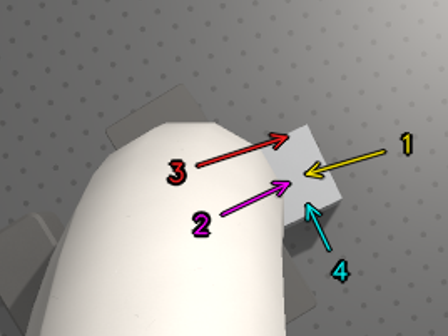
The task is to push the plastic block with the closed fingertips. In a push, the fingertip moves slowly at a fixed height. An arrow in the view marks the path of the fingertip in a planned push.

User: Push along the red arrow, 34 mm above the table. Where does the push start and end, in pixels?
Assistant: From (197, 165) to (285, 137)

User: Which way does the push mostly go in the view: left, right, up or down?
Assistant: right

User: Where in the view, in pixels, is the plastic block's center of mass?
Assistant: (294, 179)

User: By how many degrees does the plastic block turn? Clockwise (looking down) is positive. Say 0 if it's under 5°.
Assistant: 42
